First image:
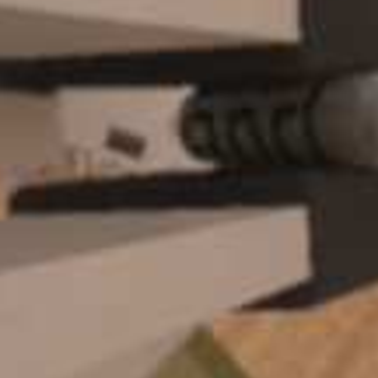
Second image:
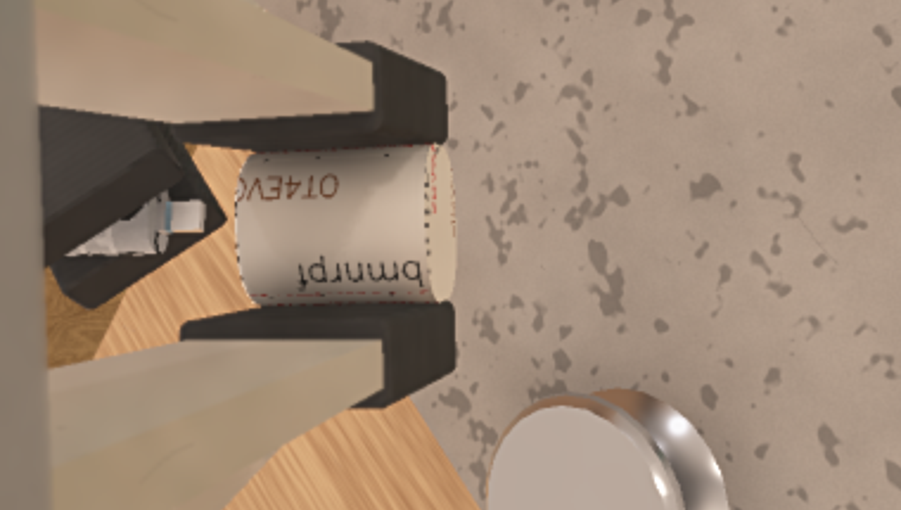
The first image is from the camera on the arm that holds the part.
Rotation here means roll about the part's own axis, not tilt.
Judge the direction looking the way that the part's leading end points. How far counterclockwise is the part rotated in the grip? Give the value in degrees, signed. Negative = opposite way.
-8.7
